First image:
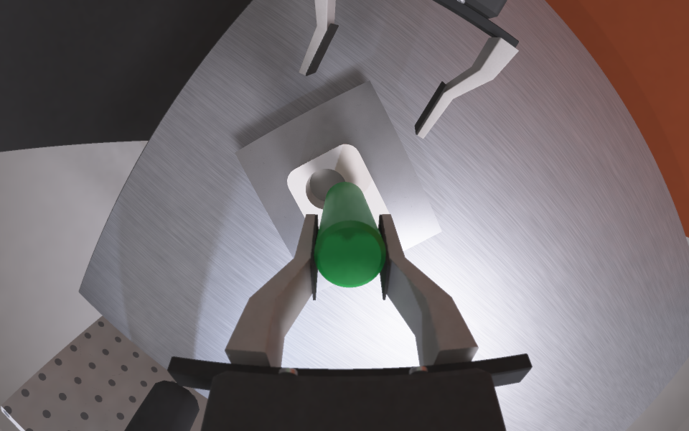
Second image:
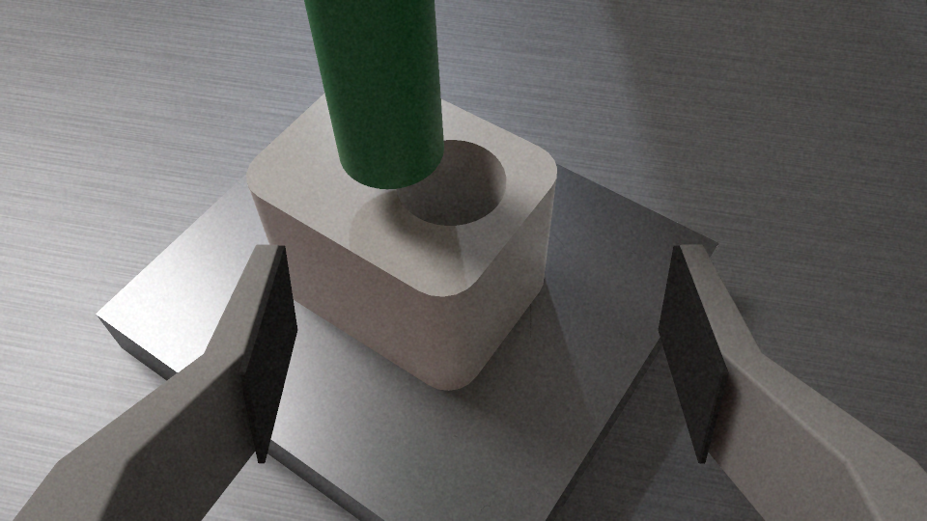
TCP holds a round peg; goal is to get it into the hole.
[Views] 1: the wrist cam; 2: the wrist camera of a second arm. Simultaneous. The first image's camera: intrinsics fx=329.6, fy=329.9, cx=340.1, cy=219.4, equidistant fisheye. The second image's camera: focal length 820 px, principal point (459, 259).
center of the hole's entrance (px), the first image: (326, 189)
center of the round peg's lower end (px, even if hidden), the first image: (345, 200)
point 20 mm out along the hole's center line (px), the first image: (324, 193)
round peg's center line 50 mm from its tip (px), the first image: (346, 218)
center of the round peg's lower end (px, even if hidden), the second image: (392, 154)
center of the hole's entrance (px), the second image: (451, 181)
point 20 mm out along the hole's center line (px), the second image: (448, 128)
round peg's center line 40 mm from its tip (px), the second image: (373, 25)
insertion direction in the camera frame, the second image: [0.02, 0.56, 0.83]
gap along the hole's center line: 11.8 mm
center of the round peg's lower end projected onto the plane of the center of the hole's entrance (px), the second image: (396, 184)
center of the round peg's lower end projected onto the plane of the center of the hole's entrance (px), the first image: (344, 197)
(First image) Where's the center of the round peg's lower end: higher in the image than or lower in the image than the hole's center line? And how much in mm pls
lower, 6.1 mm
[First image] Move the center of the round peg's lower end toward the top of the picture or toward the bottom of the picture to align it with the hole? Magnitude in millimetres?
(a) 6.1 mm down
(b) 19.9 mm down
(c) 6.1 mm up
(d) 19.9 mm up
c
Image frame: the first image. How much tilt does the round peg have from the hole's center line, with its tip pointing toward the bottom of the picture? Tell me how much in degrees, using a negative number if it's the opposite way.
-1
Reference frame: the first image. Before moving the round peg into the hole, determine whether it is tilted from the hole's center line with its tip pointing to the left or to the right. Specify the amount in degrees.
0 degrees
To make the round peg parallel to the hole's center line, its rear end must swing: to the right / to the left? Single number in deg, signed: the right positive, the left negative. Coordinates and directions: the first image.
0
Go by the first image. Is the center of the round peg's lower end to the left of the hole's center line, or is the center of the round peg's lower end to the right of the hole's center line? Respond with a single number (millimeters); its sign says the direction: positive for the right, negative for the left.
13.1
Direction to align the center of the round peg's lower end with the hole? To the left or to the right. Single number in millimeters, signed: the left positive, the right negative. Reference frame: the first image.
13.1
